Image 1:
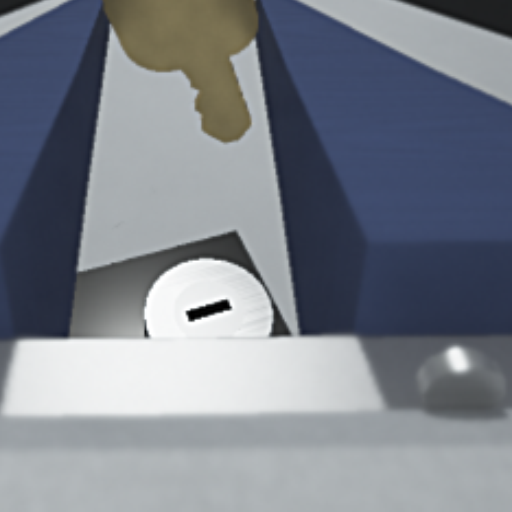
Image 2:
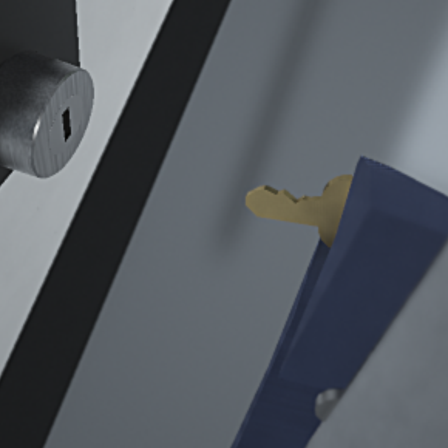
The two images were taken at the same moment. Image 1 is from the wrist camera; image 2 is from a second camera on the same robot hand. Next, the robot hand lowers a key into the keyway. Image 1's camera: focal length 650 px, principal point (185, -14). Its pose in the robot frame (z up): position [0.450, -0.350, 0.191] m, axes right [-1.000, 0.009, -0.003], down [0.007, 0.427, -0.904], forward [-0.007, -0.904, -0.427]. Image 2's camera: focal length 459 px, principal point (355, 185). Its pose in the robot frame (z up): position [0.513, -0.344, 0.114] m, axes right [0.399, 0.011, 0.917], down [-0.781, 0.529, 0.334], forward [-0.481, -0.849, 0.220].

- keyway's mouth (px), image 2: (66, 124)
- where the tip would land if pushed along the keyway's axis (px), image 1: (226, 309)
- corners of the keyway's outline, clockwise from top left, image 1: (184, 311), (227, 298), (232, 309), (189, 322)

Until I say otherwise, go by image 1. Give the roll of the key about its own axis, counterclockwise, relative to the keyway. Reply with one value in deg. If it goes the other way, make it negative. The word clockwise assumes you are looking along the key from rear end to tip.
-18

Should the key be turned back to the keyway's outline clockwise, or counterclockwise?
counterclockwise

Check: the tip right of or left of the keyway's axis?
right

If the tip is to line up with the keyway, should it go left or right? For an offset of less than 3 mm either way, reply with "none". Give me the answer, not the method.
left
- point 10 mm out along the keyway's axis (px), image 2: (110, 139)
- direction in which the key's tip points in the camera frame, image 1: [0.30, 0.79, 0.53]
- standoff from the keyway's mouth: 45.1 mm
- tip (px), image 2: (247, 198)

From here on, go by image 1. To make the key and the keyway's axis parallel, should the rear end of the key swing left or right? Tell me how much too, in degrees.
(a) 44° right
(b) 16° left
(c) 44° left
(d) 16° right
d
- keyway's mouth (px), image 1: (208, 310)
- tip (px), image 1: (231, 137)
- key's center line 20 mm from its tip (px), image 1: (200, 56)
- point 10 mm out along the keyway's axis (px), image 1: (209, 276)
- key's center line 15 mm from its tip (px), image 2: (303, 207)

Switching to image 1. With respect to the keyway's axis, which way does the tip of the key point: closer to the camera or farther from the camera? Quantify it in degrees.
10° farther
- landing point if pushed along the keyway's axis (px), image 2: (65, 137)
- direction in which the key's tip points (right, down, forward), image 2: [-0.99, -0.16, 0.05]

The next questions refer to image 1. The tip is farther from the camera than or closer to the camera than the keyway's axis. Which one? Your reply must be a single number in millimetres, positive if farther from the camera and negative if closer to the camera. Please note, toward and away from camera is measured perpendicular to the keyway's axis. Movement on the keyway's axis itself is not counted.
0.4

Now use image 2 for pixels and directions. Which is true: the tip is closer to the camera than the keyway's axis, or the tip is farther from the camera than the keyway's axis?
farther

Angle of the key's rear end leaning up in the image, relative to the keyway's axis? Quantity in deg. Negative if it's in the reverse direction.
9

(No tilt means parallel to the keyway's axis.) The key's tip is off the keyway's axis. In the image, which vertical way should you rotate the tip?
Up
